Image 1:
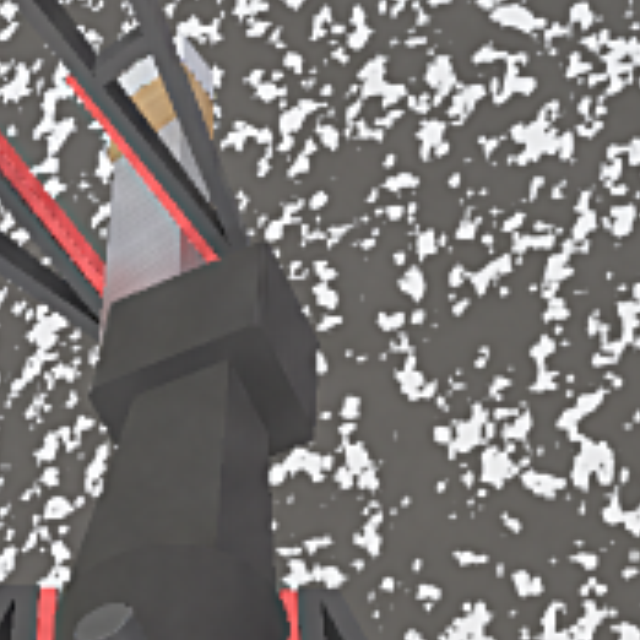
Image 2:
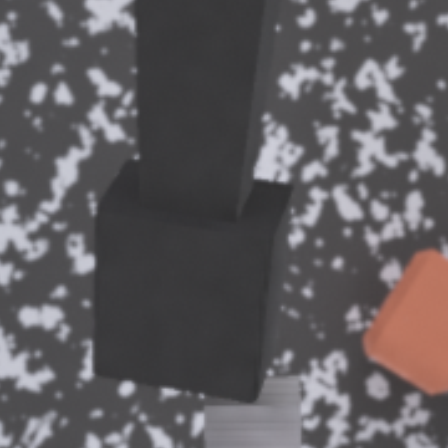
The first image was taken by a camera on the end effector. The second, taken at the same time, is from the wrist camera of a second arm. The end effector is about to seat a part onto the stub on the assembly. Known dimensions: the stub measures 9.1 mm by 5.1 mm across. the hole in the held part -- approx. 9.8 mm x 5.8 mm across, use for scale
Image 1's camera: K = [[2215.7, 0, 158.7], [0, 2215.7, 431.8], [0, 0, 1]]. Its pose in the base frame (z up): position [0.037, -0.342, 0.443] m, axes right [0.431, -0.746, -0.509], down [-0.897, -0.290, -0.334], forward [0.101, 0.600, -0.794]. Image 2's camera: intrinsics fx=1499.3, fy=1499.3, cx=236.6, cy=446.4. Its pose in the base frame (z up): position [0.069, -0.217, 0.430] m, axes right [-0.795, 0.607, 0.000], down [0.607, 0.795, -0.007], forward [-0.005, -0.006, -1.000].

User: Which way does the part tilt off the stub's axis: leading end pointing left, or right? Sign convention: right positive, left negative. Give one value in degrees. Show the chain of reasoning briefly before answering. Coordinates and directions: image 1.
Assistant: Leading end at (214, 325)
30 mm back along its center line: (189, 498)
If it were straight, that would be at (219, 481)
The difference has a component of 29.7 px left
At about 13.25 px/mm, that's 29.7 / 13.25 = 2.2 mm
Its tail end leans asin(2.2 / 30) = 4° that way, so its leading end points right
Answer: 4
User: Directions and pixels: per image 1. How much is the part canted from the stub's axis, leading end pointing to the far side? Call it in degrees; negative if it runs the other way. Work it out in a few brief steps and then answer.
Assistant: If it were straight, the part would be seen about 23° from end-on
It's seen about 26° from end-on
Its tail end leans 26 - 23 = 3° to the far side, so its leading end points to the near side
Answer: -3
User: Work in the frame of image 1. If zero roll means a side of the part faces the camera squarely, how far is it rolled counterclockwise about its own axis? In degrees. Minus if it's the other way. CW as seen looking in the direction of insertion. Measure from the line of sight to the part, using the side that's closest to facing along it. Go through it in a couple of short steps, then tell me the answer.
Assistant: Across its leading end, its midline runs from (135, 357) to (295, 292)
Square to the camera, that would run from (126, 312) to (302, 337)
So it's rolled about 33° counterclockwise
Answer: 33
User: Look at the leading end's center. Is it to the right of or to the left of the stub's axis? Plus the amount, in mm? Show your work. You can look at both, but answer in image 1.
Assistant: Leading end at (214, 325), stub at (155, 344)
Gap along the axis ≈ 3.2 mm
Pushed straight on, it lands at (214, 311)
Its miss has a component of 58.4 px right
Scale that way ≈ 11.22 px/mm
Offset = 58.4 / 11.22 = 5.2 mm
Answer: right, 5.2 mm
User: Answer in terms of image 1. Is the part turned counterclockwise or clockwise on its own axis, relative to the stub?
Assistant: clockwise
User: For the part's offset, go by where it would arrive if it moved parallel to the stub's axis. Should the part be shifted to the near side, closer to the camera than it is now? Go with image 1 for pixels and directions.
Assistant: No
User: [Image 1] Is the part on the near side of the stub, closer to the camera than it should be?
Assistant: Yes
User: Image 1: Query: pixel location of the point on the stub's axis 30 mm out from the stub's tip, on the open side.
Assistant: (151, 499)
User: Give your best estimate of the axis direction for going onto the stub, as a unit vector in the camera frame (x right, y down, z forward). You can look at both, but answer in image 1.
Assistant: [0.01, -0.44, 0.90]
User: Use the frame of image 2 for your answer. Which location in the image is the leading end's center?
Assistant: (186, 359)
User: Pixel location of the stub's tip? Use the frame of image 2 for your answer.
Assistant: (252, 391)
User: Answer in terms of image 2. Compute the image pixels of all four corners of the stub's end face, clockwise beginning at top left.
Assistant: (204, 377), (299, 376), (301, 405), (203, 406)
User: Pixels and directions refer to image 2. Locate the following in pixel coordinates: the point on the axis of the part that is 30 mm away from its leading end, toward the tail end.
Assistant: (206, 48)
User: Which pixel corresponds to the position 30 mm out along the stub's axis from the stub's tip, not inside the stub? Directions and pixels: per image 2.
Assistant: (249, 86)
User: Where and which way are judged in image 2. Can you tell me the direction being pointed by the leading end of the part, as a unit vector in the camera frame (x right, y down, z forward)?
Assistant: [-0.08, 0.82, 0.57]
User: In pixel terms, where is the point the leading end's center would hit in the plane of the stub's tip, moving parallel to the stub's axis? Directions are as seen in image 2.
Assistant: (187, 388)
